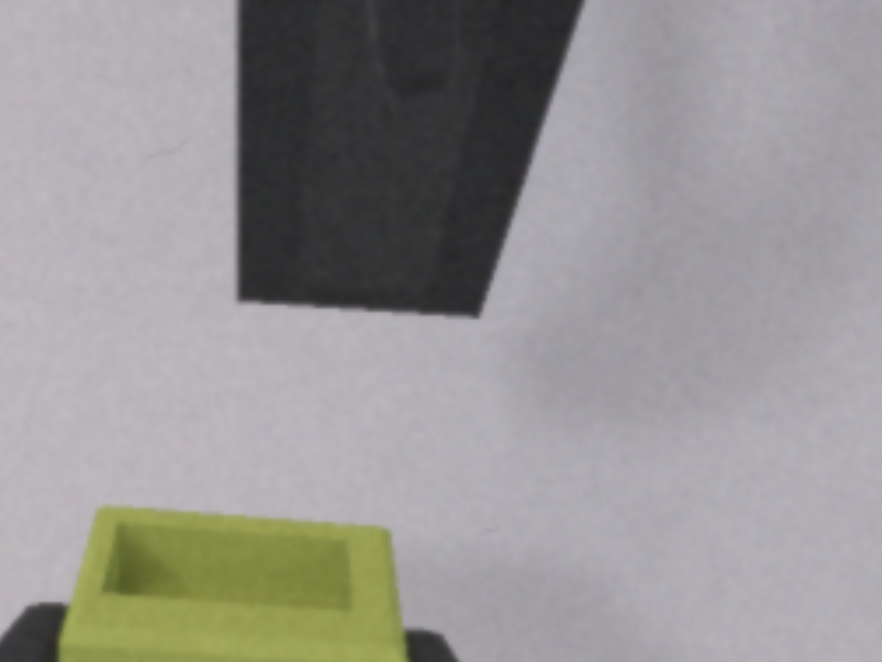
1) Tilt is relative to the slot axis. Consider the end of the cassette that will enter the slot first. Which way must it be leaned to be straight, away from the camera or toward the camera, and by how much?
Toward the camera, 31°
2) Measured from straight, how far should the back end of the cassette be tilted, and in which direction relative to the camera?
31°, away from the camera
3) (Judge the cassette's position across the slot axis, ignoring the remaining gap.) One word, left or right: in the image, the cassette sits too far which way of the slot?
right
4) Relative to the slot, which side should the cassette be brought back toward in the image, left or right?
Left
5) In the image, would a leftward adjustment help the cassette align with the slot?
Yes
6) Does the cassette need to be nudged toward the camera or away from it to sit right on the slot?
Toward it
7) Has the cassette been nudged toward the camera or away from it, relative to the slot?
Away from it
